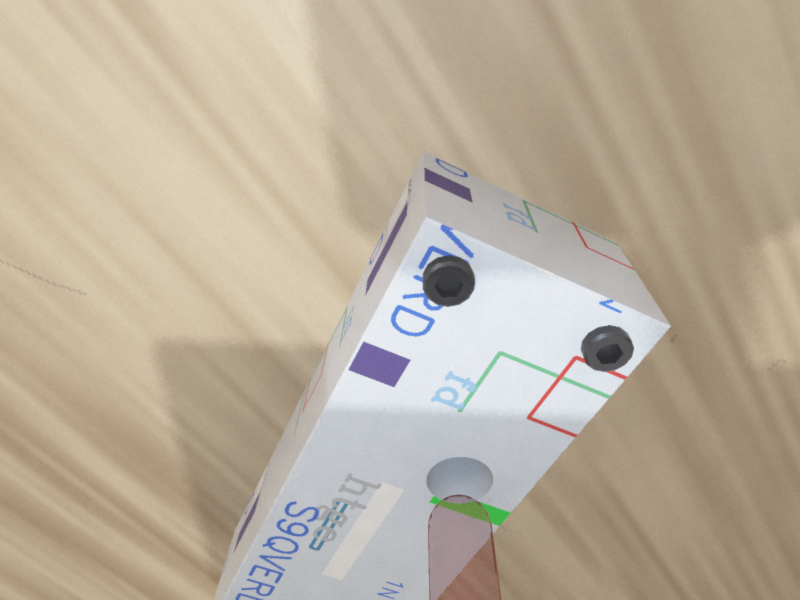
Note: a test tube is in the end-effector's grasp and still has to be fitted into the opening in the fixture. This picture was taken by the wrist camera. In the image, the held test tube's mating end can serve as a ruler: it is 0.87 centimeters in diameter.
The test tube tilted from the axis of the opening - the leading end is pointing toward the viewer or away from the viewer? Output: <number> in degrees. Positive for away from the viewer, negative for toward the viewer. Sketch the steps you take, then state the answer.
If it were straight, the test tube would be seen about 50° from end-on
It's seen about 50° from end-on
Its rear end leans 50 - 50 = 0°
Final answer: 0
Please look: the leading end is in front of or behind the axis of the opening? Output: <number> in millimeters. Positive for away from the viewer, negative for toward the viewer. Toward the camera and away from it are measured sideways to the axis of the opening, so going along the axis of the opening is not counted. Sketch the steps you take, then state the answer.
Leading end at (457, 502), opening at (459, 480)
Gap along the axis ≈ 1.5 mm
Pushed straight in, it lands at (457, 494)
Its miss has a component of 13.3 px away from the viewer
Scale that way ≈ 4.86 px/mm
Offset = 13.3 / 4.86 = 2.7 mm
Final answer: +2.7
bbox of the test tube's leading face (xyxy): [443, 493, 471, 512]
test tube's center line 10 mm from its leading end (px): (462, 566)
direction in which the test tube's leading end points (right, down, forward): [0.02, -0.52, 0.85]
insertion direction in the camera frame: [0.02, -0.52, 0.85]
